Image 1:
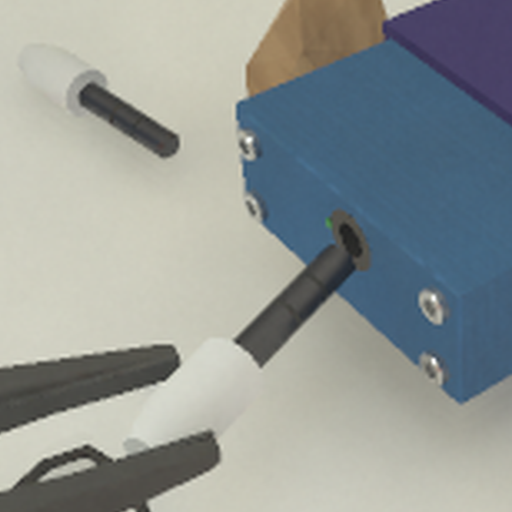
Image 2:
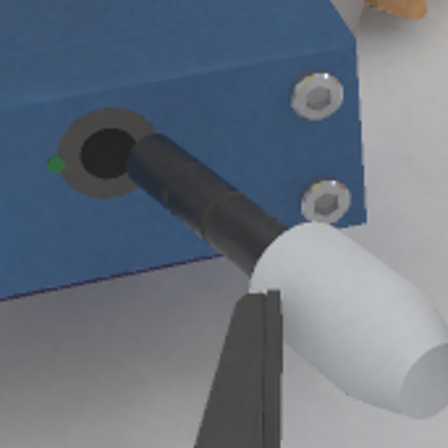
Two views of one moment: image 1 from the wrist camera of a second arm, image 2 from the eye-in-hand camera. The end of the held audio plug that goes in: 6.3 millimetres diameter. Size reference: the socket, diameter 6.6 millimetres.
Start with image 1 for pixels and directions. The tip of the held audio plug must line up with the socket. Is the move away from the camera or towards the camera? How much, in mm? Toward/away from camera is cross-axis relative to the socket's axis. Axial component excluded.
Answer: 3.5 mm away
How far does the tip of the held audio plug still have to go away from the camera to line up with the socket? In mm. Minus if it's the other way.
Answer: +3.5
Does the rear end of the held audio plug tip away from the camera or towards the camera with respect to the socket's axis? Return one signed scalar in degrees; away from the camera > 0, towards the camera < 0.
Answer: -14.0
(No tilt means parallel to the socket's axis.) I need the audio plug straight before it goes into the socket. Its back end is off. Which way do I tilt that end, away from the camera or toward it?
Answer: Away from the camera.
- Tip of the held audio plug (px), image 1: (342, 256)
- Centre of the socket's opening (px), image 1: (350, 240)
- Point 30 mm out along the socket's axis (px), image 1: (199, 315)
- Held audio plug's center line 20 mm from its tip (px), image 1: (272, 328)
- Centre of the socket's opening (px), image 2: (109, 153)
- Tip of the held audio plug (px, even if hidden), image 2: (146, 156)
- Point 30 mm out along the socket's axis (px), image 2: (154, 299)
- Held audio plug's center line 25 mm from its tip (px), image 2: (271, 254)
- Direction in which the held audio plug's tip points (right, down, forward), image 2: [-0.59, -0.38, 0.71]
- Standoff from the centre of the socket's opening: 4.3 mm
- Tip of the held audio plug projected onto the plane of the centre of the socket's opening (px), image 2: (140, 138)
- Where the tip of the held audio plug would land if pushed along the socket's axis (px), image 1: (363, 246)
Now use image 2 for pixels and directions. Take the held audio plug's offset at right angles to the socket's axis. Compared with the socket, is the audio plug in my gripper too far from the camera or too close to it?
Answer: It's too close to the camera.
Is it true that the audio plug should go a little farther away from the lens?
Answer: Yes
